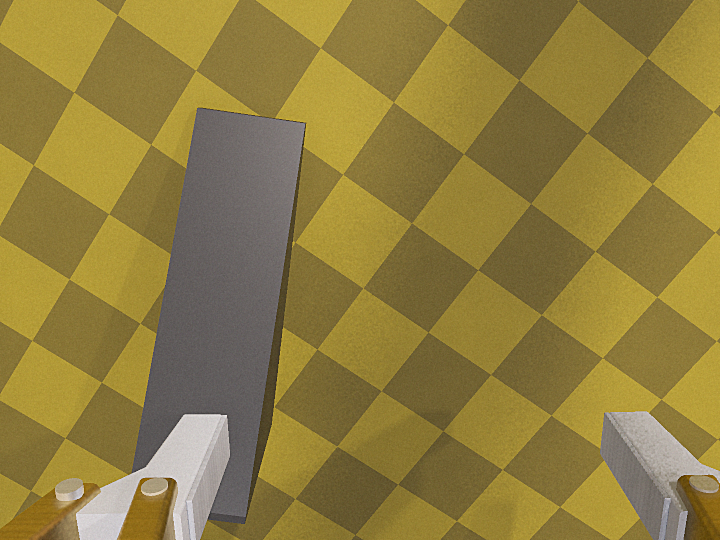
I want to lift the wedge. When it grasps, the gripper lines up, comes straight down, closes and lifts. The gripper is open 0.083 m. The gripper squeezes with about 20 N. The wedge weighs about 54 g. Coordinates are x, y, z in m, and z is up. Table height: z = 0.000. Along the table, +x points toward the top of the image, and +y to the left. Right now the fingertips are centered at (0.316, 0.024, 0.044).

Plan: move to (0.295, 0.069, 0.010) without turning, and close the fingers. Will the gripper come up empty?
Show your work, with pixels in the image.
Open fingertips: (97, 435) and (389, 433)
Their height above the table: 0.010 m
Way in: clear.
The fingers overlap it by 0.035 m from their tips.
Width at the pads: 0.027 m
Once gripped, the pads press on it head-on.
Weight: about 54 g
Center of mass: (223, 342), 0.030 m horizontally from the middle of where it's gripped
The pads can hold that.
Answer: No.
